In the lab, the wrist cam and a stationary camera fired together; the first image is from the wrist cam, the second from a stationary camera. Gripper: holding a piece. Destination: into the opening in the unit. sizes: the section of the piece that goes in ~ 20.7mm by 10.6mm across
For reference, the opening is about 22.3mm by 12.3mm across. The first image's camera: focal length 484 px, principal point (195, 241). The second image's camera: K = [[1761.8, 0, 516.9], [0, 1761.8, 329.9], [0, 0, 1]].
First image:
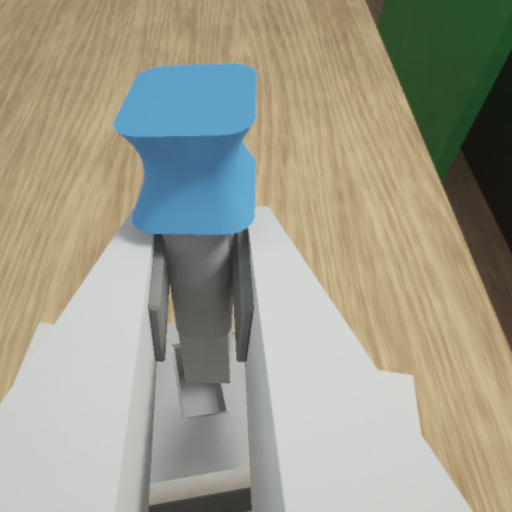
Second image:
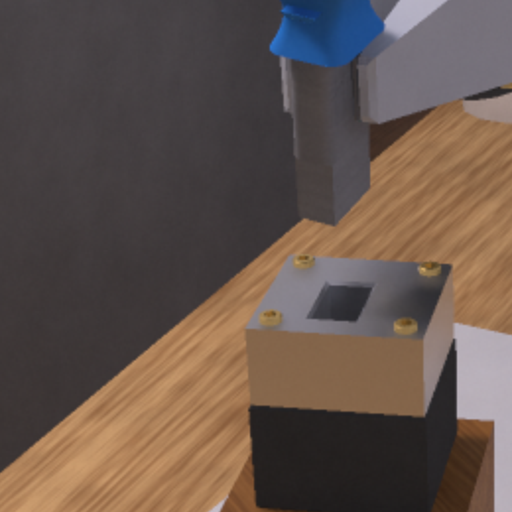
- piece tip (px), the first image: (211, 349)
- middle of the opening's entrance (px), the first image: (199, 376)
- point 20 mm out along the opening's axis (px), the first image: (200, 344)
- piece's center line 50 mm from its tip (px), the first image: (197, 183)
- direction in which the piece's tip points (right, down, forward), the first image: [0.07, 0.76, 0.64]
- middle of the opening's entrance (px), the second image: (342, 300)
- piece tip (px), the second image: (335, 203)
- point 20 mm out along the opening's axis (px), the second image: (339, 232)
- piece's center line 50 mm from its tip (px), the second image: (327, 33)
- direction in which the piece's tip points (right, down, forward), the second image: [-0.03, 0.80, 0.60]
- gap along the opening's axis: 26.0 mm
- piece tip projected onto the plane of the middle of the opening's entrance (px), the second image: (339, 292)
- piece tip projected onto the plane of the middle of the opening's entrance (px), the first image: (208, 391)
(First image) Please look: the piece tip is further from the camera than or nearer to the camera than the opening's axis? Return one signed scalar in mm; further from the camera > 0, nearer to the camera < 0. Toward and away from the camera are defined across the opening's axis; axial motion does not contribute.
-4.5
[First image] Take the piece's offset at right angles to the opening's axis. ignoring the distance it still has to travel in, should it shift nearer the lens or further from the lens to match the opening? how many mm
further from the lens, 4.5 mm
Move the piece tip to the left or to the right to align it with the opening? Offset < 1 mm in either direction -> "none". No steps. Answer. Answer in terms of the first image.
left
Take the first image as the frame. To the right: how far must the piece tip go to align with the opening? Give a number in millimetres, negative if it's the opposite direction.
-3.0
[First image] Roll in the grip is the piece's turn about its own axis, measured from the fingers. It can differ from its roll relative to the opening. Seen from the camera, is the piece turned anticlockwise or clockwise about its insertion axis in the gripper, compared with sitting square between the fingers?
Clockwise
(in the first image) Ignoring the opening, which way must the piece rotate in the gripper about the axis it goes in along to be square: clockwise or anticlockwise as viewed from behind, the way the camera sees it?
anticlockwise
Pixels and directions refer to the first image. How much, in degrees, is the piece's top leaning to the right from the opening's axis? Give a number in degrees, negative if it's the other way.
-5
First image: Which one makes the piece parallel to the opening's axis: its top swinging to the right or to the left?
right
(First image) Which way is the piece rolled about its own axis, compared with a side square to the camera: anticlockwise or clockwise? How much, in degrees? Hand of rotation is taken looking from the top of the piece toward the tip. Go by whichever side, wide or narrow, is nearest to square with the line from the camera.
clockwise, 8 degrees
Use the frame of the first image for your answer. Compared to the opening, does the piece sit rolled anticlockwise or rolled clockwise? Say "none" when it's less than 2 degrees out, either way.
clockwise
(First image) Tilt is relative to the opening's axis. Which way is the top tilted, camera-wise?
Away from the camera.
